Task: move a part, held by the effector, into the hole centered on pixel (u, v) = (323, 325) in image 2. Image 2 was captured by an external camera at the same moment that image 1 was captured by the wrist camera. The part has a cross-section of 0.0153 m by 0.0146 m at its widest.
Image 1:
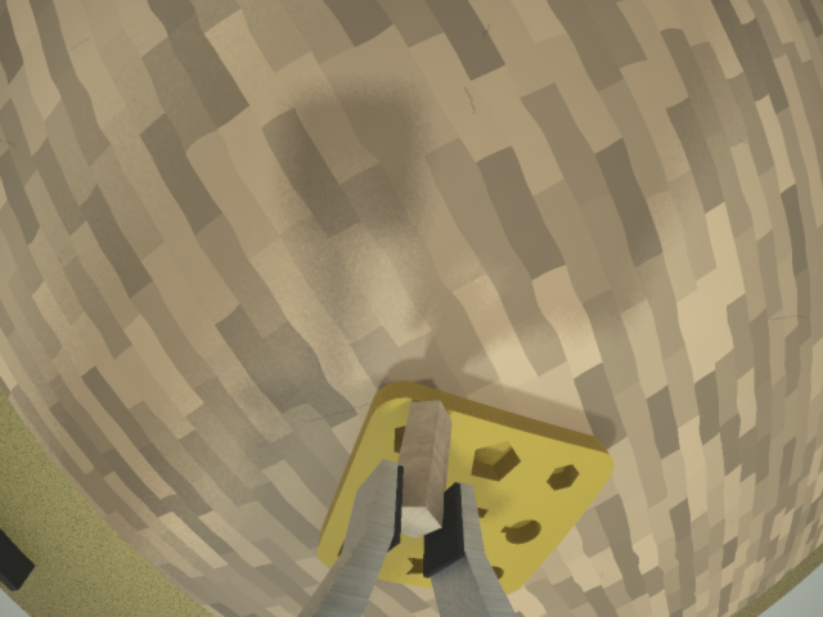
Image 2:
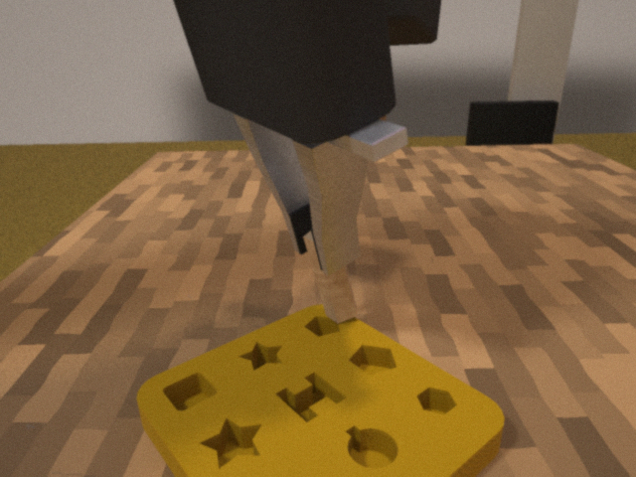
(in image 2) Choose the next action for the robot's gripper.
Swing the part's back end 13 deg to the right and 3 deg further from the camera, pivoting on its tip. Twist it 6 deg anticlockwise, as seen from its back end. Shift the part 9 mm to the left and 8 mm nearer to the camera. Then push it straight in.
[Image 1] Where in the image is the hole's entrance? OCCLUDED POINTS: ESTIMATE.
(414, 440)
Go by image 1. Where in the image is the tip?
(428, 416)
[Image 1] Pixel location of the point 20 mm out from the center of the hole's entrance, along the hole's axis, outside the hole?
(417, 477)
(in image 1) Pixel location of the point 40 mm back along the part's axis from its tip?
(412, 513)
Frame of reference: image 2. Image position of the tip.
(342, 312)
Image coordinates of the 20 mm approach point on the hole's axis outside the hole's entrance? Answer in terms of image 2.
(322, 287)
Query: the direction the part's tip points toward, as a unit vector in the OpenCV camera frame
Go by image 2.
[0.24, 0.87, 0.43]
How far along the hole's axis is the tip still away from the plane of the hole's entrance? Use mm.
2 mm
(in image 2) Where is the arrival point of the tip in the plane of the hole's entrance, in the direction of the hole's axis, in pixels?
(342, 316)
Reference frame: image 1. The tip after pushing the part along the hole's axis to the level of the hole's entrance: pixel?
(428, 413)
